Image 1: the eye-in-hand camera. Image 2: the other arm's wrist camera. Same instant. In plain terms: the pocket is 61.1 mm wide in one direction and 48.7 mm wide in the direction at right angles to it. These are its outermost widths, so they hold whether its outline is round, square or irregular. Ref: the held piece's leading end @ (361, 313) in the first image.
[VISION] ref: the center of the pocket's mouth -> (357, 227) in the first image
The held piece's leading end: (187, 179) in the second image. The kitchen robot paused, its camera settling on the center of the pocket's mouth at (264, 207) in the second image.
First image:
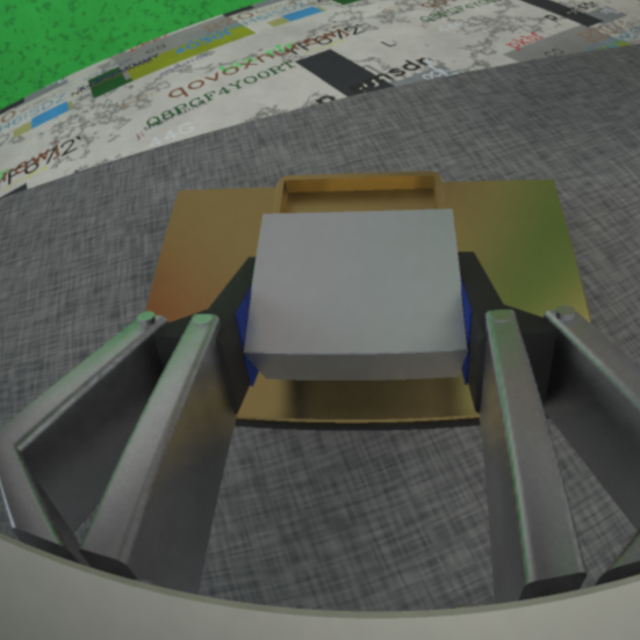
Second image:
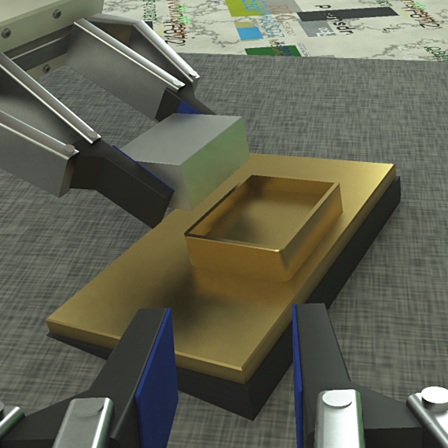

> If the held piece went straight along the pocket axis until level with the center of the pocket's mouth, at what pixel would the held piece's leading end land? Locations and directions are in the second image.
(192, 201)

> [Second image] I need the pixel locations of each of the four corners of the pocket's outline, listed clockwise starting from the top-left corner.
(188, 233), (251, 174), (334, 182), (279, 247)

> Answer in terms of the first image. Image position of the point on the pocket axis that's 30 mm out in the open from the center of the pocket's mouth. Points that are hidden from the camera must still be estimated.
(349, 174)

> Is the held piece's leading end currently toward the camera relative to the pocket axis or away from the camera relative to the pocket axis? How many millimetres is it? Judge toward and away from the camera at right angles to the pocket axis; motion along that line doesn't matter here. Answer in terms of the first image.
Toward, 41 mm

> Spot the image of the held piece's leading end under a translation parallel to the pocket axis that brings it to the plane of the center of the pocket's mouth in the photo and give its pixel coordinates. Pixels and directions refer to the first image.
(364, 329)

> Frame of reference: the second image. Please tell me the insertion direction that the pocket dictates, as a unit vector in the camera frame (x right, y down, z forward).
[0.15, 0.86, 0.49]

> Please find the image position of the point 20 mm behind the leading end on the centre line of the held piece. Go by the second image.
(178, 143)

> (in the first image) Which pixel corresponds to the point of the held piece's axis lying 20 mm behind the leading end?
(355, 283)

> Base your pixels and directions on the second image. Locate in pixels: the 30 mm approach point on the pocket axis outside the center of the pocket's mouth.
(253, 151)

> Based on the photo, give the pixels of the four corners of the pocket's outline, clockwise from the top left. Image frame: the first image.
(284, 180), (434, 175), (444, 282), (269, 286)

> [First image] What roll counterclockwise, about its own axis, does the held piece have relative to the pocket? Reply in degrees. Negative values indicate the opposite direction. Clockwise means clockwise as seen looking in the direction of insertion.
0

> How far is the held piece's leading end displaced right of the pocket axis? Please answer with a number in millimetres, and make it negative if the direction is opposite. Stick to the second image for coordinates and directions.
-34
